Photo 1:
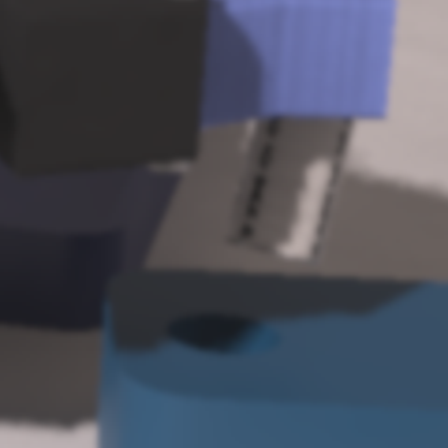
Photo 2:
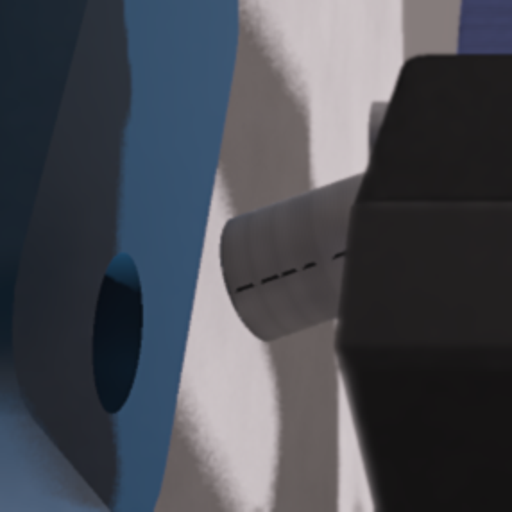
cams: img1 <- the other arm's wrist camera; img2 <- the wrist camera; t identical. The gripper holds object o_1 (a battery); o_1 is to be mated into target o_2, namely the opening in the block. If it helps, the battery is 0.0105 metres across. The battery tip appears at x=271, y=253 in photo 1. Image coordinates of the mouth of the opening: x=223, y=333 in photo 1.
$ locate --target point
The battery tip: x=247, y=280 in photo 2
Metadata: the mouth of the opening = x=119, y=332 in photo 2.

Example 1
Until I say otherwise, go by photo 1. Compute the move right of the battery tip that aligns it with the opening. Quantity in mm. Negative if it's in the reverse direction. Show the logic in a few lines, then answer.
Tip at x=271, y=253, opening at x=223, y=333
Gap along the axis ≈ 9.5 mm
Pushed straight in, it lands at x=264, y=336
Its miss has a component of 41.1 px right
Scale that way ≈ 9.26 px/mm
Offset = 41.1 / 9.26 = 4.4 mm
Final answer: -4.4
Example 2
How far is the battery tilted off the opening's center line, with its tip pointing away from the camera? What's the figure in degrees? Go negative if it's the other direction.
-18
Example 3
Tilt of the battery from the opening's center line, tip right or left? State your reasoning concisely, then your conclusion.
Tip at x=271, y=253
10 mm back along its center line: x=294, y=164
If it were straight, that would be at x=278, y=165
The difference has a component of 15.8 px right
At about 9.39 px/mm, that's 15.8 / 9.39 = 1.7 mm
Its back end leans asin(1.7 / 10) = 10° that way, so its tip points left
Final answer: left
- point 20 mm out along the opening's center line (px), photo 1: x=237, y=158
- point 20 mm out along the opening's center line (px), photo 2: x=372, y=331
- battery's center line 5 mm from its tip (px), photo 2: x=303, y=261
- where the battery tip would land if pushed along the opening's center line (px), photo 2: x=129, y=281
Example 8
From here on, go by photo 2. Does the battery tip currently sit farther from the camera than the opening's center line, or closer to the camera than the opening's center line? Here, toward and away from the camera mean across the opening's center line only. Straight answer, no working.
farther
